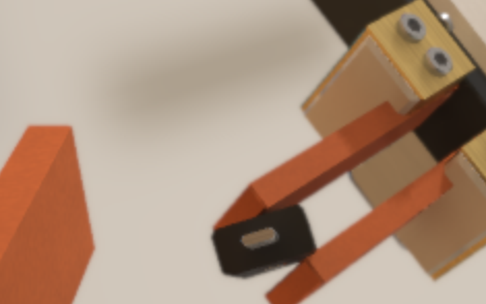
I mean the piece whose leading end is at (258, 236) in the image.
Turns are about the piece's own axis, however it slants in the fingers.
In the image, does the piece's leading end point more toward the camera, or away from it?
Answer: toward
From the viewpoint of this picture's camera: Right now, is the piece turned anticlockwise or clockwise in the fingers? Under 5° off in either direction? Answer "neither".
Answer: clockwise
